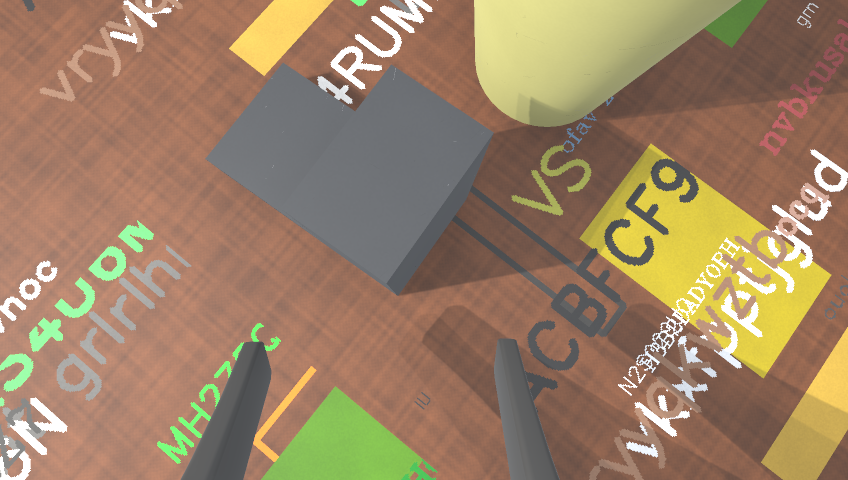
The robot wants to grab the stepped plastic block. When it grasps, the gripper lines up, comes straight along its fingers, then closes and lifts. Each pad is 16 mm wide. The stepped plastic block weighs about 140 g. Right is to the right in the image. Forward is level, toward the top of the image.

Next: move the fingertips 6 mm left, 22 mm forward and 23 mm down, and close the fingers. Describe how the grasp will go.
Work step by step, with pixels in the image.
Open fingertips: (275, 285) and (466, 283)
Their height above the table: 28 mm
Way in: clear.
The fingers overlap it by 11 mm from their tips.
They meet a corner or a slope.
That's too steep for friction to hold.
Answer: It slips out as the fingers close.
